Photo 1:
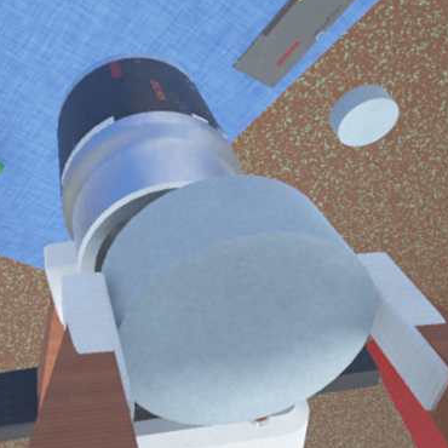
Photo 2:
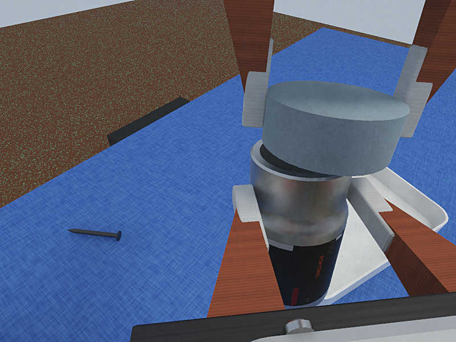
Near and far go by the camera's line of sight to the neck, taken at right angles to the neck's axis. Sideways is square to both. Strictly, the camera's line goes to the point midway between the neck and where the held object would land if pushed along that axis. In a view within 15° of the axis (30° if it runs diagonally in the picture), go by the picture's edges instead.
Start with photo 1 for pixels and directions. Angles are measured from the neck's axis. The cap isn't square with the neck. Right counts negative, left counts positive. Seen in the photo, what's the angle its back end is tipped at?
-3°
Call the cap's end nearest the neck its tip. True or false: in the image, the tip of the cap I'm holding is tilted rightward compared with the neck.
False
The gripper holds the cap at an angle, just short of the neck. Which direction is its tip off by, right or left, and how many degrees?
Left, 3 degrees
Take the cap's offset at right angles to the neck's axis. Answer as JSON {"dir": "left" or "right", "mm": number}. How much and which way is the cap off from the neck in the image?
{"dir": "right", "mm": 5.9}
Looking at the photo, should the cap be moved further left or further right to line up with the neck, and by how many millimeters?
Further left, 5.9 mm
